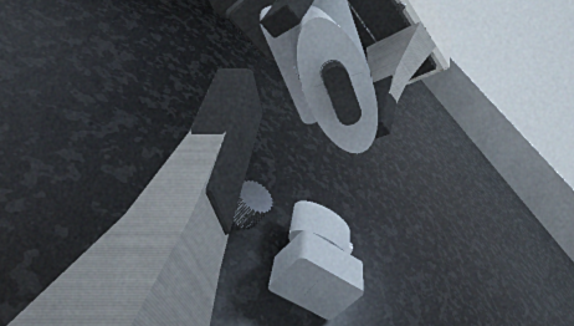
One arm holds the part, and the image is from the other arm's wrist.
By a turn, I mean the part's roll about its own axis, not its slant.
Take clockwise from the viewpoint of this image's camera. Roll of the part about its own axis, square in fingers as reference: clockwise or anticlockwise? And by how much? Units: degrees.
18 degrees clockwise
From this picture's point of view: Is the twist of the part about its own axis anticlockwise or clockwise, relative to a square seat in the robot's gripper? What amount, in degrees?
18 degrees clockwise
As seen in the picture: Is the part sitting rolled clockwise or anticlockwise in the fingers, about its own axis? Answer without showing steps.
Clockwise
